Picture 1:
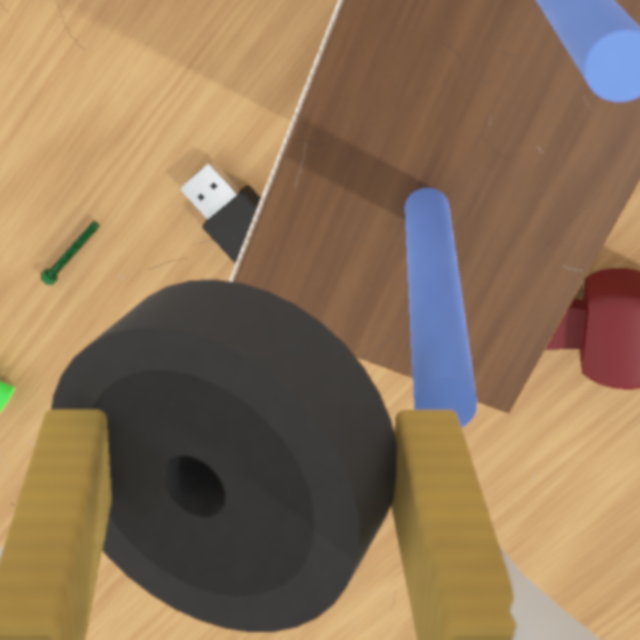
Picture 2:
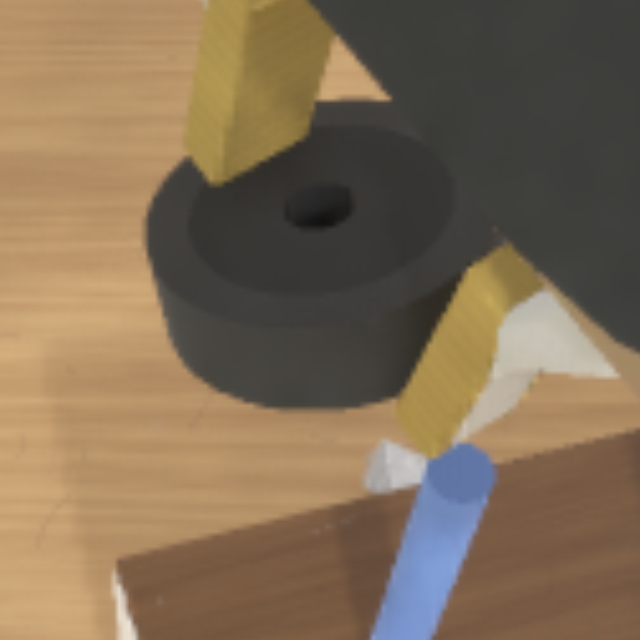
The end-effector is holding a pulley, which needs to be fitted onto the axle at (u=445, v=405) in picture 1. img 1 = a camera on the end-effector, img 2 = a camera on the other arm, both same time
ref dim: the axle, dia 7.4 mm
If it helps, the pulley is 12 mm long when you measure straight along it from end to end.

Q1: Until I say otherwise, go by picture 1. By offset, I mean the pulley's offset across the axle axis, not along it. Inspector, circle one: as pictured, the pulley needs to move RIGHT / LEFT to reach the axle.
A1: Right
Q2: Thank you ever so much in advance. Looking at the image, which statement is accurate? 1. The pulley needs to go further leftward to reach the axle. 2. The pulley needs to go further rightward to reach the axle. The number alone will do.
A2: 2
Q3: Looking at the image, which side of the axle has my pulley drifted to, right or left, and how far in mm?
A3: Left, 22.7 mm
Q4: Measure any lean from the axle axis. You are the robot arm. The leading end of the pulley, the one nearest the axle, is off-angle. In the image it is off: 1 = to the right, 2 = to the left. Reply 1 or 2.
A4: 1
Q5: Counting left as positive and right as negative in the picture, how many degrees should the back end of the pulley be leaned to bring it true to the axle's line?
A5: -20°
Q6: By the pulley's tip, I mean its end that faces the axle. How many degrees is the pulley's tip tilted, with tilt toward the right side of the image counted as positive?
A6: 20°
